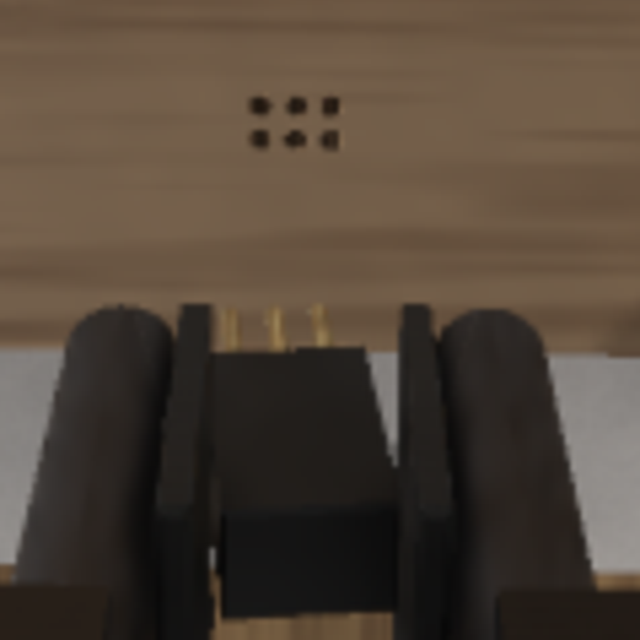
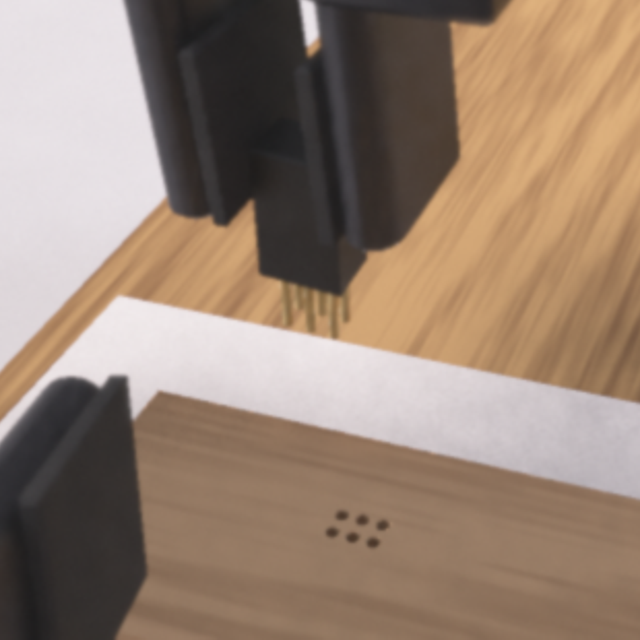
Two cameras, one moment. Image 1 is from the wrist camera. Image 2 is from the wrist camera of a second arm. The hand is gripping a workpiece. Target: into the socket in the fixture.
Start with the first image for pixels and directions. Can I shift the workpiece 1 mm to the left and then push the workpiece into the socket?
No. That move goes the wrong way. Swing the workpiece's rear end 6 deg to the left, pivoting on its leading end. Move the workpiece 1 mm to the right. Then slide it straight in.

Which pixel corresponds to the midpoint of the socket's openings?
(295, 123)

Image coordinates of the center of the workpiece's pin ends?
(274, 333)

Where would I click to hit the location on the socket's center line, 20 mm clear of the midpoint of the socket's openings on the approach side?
(292, 251)

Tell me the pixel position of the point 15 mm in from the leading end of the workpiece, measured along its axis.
(297, 480)

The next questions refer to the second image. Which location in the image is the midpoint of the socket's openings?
(357, 528)

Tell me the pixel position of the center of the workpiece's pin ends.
(316, 321)

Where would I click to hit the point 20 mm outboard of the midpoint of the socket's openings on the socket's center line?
(337, 399)

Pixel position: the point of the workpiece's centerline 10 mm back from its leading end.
(312, 244)

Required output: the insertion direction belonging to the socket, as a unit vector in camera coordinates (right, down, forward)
[0.02, 0.84, 0.55]

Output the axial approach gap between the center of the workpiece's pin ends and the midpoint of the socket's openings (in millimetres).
30

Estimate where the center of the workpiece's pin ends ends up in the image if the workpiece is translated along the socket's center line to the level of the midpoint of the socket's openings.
(350, 526)

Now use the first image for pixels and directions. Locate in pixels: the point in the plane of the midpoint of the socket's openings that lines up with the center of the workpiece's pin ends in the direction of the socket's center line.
(282, 123)

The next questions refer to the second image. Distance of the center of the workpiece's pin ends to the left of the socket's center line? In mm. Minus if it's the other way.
1

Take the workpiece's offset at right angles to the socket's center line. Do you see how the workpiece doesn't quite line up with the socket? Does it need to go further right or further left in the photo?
It needs to go further right.
